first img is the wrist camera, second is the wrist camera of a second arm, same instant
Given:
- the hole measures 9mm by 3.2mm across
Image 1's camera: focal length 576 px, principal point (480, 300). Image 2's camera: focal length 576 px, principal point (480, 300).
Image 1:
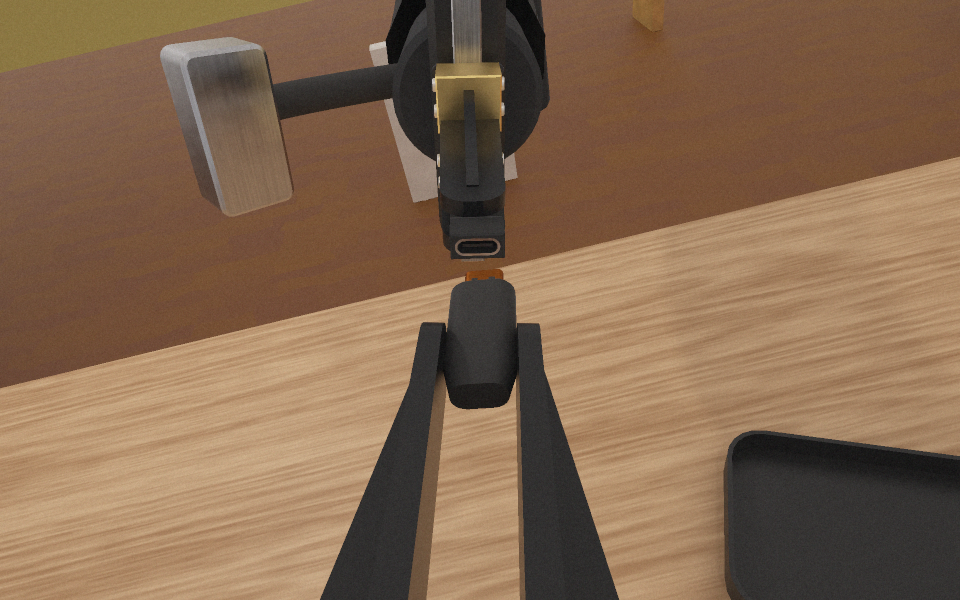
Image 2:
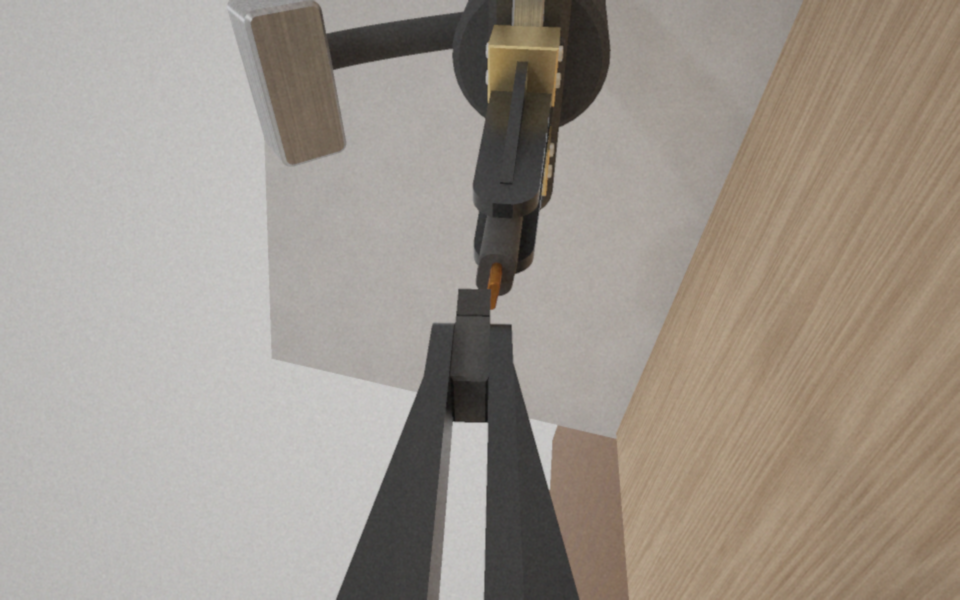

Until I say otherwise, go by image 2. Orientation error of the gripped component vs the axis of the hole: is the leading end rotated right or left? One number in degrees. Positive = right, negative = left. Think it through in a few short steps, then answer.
Leading end at (491, 297)
20 mm back along its center line: (501, 239)
If it were straight, that would be at (493, 243)
The difference has a component of 7.8 px right
At about 4.19 px/mm, that's 7.8 / 4.19 = 1.9 mm
Its rear end leans asin(1.9 / 20) = 5° that way, so its leading end points left
Answer: -5

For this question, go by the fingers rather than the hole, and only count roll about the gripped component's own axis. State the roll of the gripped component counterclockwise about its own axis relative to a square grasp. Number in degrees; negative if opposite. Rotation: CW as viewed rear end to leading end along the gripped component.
7

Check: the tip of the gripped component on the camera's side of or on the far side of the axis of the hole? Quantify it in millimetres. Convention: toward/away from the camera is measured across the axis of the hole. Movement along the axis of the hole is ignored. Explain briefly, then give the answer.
Image 2: leading end at (491, 297), hole at (474, 310)
Image 1: leading end at (484, 273), hole at (477, 247)
Let g be the gap along the axis, d the offset away from image 2's camera, and s the offset to the right in image 2
s ≈ 3.5 mm
In image 2 it looks 3.0 mm out along the axis: 0.66 g - 0.75 d + 0.02 s = 3.0
In image 1 it looks 1.2 mm across the axis (right is positive): 1.0 d = 1.2
Solving: g = 5.8 mm, d = 1.2 mm
Answer: far side, 1.2 mm

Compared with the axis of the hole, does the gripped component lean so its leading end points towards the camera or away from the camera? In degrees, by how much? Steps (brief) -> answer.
Leading end at (491, 297)
20 mm back along its center line: (501, 239)
If it were straight, that would be at (493, 243)
The difference has a component of 4.5 px towards the camera
At about 3.47 px/mm, that's 4.5 / 3.47 = 1.3 mm
Its rear end leans asin(1.3 / 20) = 4° that way, so its leading end points away from the camera
Answer: away, 4 deg

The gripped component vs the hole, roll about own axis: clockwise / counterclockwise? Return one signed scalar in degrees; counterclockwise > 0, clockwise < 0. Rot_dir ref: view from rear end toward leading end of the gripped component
7

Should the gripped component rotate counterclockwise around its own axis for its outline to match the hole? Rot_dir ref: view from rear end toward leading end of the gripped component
no
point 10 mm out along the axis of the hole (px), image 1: (478, 270)
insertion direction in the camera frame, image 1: [-0.03, -0.57, 0.82]
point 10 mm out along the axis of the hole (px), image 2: (476, 280)
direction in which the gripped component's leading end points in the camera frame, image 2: [-0.12, 0.69, -0.71]
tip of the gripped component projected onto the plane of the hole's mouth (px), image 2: (491, 315)
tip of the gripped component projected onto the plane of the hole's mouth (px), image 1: (483, 260)

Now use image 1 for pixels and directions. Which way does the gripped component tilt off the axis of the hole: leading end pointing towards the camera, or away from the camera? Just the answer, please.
towards

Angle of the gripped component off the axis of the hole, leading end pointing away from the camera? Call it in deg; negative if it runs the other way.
-5
